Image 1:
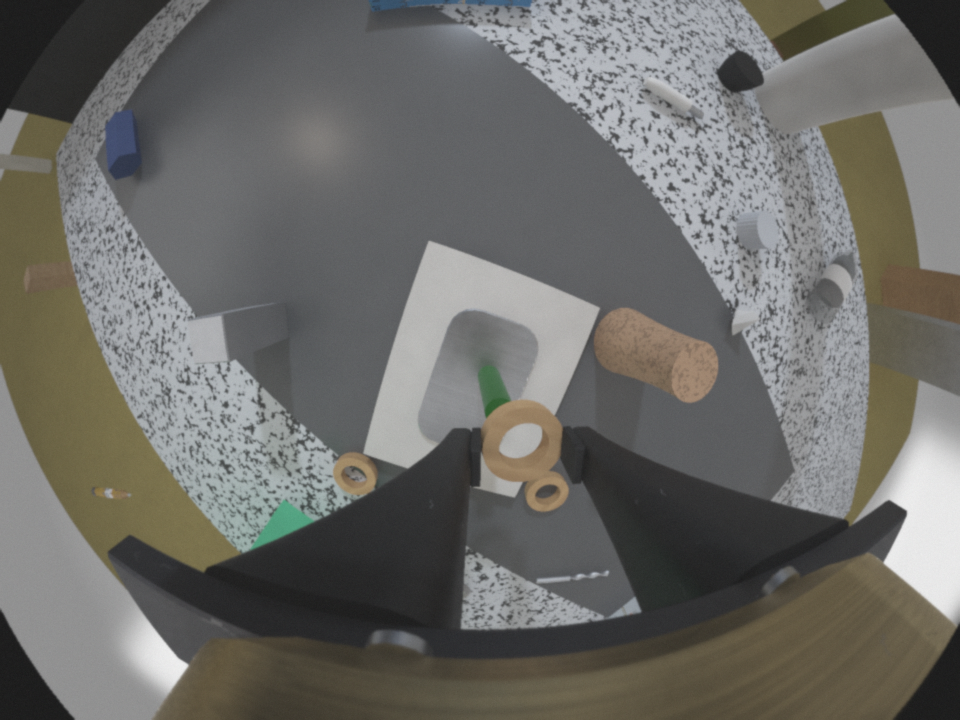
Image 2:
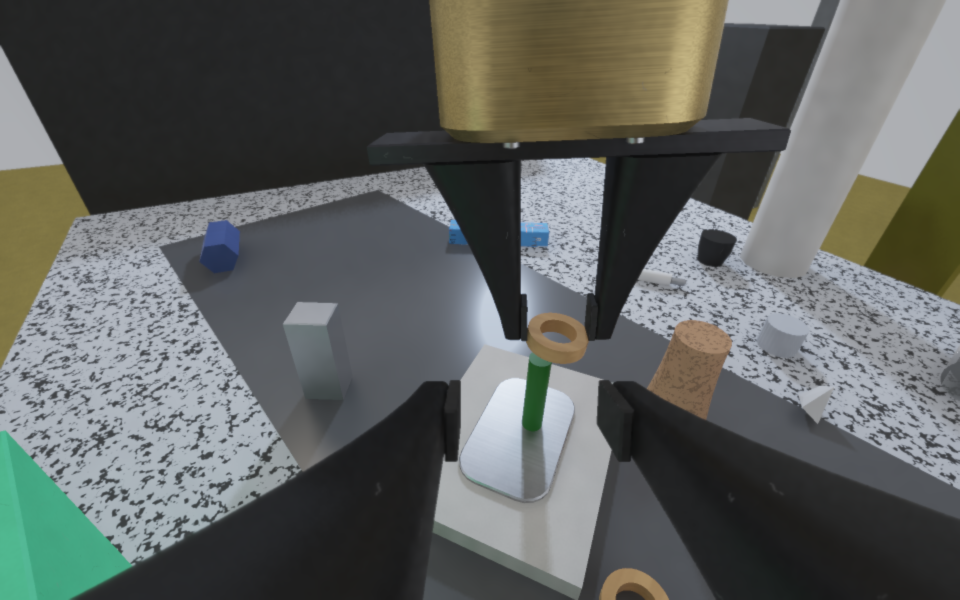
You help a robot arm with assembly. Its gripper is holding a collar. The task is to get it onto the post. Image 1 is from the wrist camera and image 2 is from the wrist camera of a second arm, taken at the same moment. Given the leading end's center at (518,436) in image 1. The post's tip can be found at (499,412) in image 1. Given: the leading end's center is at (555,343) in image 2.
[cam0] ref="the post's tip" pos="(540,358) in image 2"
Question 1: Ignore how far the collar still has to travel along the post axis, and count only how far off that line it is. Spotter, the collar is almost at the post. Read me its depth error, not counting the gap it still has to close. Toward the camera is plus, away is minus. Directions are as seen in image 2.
+3 mm
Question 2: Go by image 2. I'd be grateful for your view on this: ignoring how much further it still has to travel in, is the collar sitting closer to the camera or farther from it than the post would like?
closer
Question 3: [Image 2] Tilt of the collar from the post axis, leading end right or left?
left
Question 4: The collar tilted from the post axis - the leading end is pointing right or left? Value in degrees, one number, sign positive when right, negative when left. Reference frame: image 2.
-5
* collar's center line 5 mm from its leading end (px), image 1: (523,444)
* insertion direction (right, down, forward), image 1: [-0.07, -0.25, 0.97]
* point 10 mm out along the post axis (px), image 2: (543,340)
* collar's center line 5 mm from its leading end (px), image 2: (557,333)
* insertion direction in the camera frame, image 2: [-0.02, 0.82, 0.57]
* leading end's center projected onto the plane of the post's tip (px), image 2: (551,364)
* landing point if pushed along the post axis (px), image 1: (513,421)
